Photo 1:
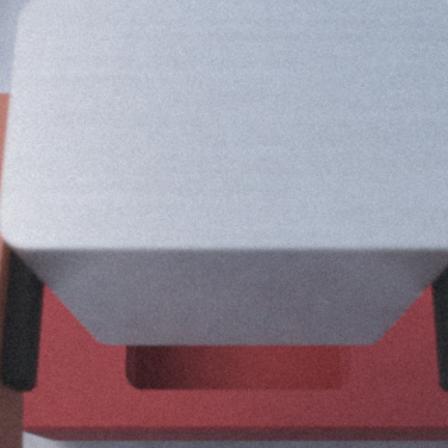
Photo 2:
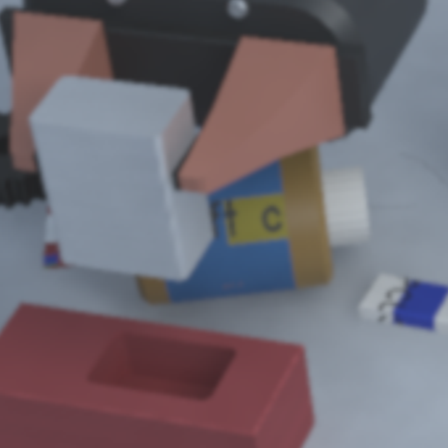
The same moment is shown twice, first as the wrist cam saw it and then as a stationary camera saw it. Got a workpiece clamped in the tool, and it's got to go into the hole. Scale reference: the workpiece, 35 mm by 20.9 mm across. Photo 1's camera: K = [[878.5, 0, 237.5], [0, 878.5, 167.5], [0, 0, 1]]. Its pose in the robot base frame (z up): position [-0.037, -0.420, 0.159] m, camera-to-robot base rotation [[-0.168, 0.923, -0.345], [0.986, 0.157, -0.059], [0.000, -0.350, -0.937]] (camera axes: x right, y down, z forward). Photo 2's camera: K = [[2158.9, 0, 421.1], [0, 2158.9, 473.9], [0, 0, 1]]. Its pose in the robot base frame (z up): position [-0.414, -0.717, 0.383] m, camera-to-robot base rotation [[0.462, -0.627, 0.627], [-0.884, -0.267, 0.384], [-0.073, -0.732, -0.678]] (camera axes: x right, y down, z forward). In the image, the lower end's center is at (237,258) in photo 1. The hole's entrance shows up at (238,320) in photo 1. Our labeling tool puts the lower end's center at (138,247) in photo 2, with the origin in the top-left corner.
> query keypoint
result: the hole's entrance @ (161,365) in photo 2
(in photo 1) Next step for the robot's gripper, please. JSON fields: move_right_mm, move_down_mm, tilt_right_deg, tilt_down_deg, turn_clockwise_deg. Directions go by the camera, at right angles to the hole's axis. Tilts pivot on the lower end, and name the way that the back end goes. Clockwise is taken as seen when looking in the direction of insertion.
{"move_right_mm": 0.1, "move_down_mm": 0.1, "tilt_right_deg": 0, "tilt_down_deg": 0, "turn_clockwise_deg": 0}
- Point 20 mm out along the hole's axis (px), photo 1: (238,293)
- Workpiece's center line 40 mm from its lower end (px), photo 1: (237,130)
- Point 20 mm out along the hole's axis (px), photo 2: (149,306)
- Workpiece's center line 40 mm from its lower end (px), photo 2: (111,116)
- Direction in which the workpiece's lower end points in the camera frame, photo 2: [0.07, 0.73, 0.68]
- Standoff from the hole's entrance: 39.4 mm
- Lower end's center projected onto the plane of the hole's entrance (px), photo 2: (161,365)
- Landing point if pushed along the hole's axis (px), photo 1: (237,319)
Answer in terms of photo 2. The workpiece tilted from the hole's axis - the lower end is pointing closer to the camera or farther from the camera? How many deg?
0.0°
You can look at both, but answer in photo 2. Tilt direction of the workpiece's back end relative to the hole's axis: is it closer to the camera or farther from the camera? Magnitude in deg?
0.0°
